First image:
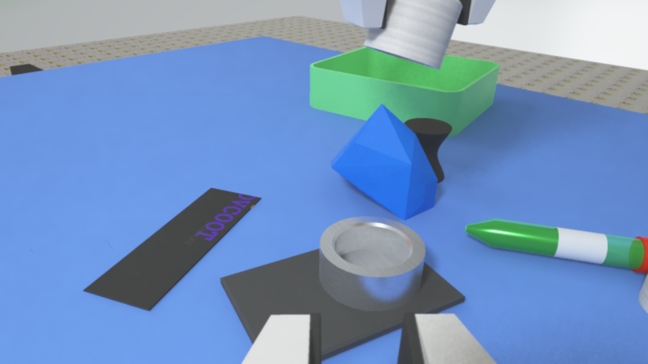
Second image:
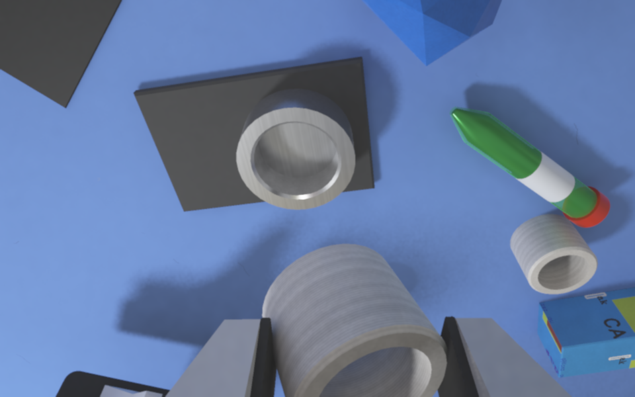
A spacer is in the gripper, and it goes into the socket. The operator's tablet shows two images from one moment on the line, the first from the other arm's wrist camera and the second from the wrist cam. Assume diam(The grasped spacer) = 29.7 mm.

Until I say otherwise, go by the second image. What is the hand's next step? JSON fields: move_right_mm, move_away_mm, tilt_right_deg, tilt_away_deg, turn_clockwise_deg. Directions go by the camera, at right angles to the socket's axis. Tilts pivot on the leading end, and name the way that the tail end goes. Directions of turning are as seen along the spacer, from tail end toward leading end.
{"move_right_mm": -10.7, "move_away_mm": 11.1, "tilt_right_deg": -18, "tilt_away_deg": 6, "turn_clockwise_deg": 0}
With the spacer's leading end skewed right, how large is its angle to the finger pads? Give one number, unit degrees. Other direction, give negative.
-19
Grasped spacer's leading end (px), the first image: (401, 57)
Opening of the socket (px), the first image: (372, 243)
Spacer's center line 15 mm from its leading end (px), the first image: (415, 16)
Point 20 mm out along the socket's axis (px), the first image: (375, 202)
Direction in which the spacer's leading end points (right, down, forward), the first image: [-0.29, 0.92, 0.26]
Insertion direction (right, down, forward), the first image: [-0.02, 0.89, 0.46]
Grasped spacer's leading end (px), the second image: (330, 300)
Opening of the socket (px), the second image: (296, 162)
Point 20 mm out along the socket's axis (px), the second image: (293, 194)
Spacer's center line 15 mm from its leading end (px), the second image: (356, 354)
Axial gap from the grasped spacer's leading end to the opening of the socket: 74.5 mm
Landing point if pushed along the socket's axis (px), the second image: (326, 137)
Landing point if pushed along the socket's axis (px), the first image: (385, 226)
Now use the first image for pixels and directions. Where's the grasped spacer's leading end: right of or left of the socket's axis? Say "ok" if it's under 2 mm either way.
Right
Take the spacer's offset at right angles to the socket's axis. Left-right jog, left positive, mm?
4.8 mm
